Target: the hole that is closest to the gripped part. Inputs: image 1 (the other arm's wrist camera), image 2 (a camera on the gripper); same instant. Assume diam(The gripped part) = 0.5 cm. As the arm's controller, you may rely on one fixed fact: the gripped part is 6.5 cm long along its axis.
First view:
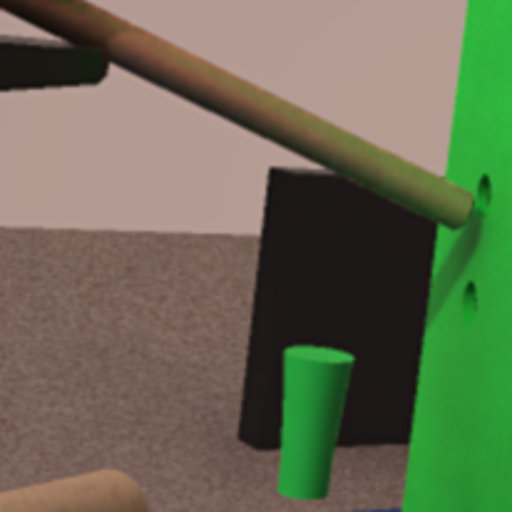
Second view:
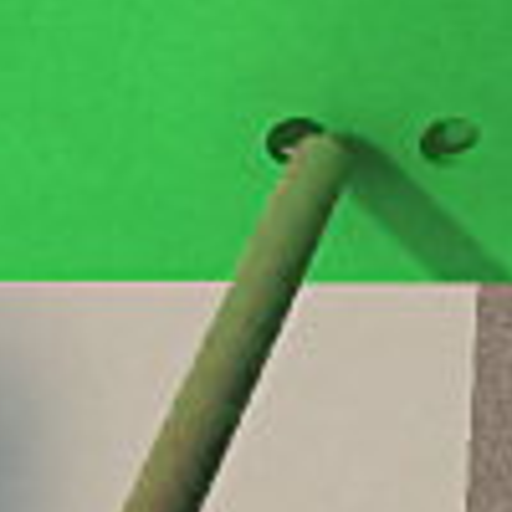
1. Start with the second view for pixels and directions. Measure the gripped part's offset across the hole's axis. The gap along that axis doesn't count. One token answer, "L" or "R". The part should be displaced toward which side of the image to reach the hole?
L
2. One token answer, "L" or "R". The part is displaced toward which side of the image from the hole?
R
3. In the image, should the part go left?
Yes
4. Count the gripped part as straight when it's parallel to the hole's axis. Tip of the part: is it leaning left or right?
Right.
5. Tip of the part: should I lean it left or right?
Left.
